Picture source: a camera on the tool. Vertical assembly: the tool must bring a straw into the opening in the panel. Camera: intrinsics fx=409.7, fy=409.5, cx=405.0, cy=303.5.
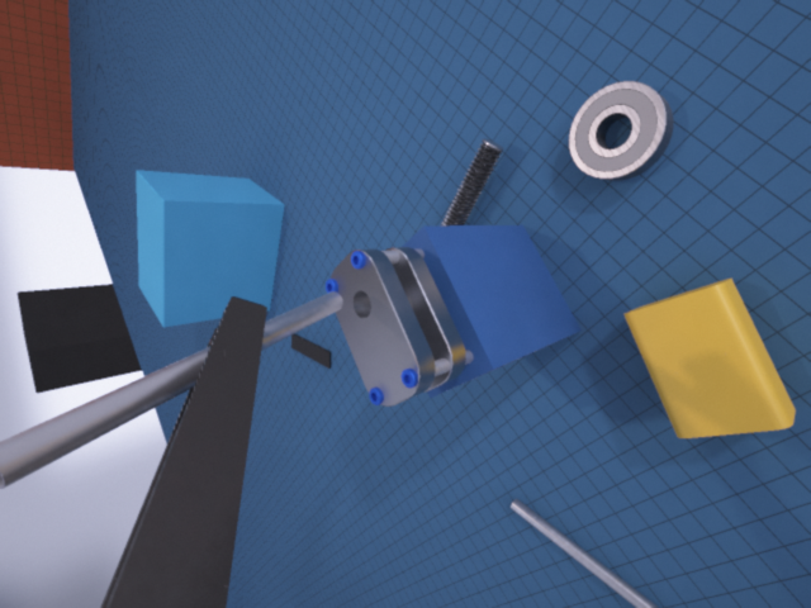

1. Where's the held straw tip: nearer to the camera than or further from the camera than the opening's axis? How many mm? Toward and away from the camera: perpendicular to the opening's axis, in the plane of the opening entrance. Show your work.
Tip at (334, 301), opening at (361, 304)
Gap along the axis ≈ 12.0 mm
Pushed straight in, it lands at (363, 296)
Its miss has a component of 2.6 px nearer to the camera
Scale that way ≈ 1.76 px/mm
Offset = 2.6 / 1.76 = 1.5 mm
=> 1.5 mm nearer

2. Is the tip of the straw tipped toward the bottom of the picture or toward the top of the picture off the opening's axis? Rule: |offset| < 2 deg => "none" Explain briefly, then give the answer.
Tip at (334, 301)
50 mm back along its center line: (208, 363)
If it were straight, that would be at (165, 328)
The difference has a component of 40.2 px toward the bottom of the picture
At about 4.26 px/mm, that's 40.2 / 4.26 = 9.4 mm
Its tail end leans asin(9.4 / 50) = 11° that way, so its tip points toward the top of the picture
=> Up

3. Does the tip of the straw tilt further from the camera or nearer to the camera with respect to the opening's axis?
Further

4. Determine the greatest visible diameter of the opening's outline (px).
28

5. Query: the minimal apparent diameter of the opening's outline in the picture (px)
17

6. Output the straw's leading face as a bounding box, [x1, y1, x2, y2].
[326, 291, 343, 310]

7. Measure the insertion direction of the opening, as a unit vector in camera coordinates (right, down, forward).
[0.71, -0.14, 0.69]

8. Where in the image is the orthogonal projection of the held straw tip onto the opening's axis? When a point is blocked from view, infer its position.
(333, 309)
